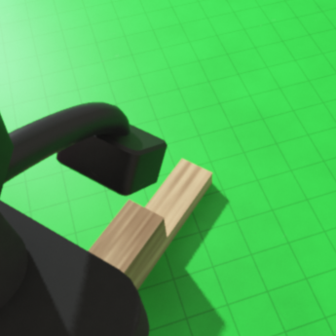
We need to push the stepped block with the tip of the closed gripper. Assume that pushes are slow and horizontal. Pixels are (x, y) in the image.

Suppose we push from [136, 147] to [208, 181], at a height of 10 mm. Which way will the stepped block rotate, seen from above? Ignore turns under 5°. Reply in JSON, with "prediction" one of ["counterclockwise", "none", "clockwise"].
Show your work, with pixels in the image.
In the image, it goes mostly right.
The center of mass is at [142, 236]. Projected to the push's height, it's at [144, 240].
The push's line passes above the center of mass.
Pushing right, above the center of mass, turns it clockwise.
Answer: {"prediction": "clockwise"}
